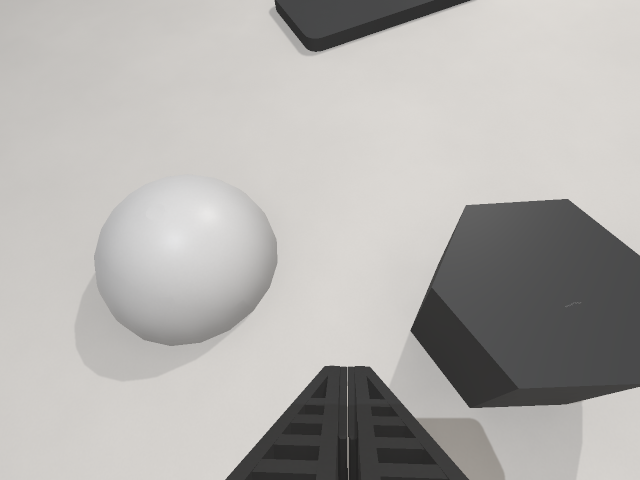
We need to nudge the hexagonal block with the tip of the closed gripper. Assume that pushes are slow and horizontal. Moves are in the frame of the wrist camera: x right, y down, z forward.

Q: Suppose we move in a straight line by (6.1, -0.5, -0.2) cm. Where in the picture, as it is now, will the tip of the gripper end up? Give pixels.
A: (561, 377)

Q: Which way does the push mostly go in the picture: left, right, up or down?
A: right

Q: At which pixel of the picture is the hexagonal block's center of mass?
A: (516, 307)

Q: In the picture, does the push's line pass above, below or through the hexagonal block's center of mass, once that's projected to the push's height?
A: Below it

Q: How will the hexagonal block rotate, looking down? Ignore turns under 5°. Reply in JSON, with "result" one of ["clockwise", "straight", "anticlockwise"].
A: {"result": "anticlockwise"}

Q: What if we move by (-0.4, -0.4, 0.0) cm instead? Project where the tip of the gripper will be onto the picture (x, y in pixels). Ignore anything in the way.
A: (334, 379)

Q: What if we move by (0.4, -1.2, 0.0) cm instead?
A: (359, 351)

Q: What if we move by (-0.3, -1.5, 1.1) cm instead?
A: (334, 332)

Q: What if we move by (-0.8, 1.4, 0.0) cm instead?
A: (319, 441)

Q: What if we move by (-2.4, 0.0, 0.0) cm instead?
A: (266, 393)

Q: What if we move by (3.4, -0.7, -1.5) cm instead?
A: (489, 390)

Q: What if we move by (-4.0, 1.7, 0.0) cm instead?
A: (210, 452)
